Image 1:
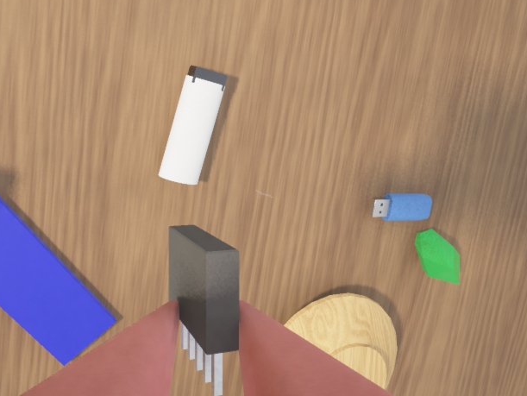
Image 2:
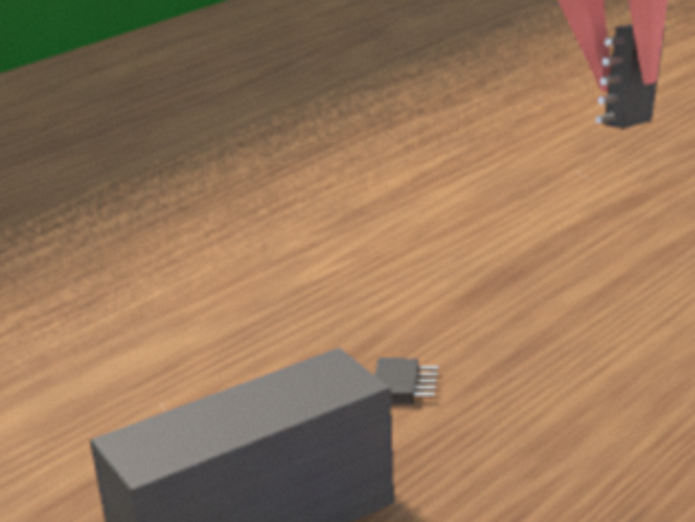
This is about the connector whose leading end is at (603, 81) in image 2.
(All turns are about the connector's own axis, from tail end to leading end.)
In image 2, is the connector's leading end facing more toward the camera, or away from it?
Toward
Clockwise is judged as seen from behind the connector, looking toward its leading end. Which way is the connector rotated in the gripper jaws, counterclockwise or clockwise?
Counterclockwise
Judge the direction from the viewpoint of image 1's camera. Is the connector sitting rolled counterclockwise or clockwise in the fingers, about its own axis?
Counterclockwise
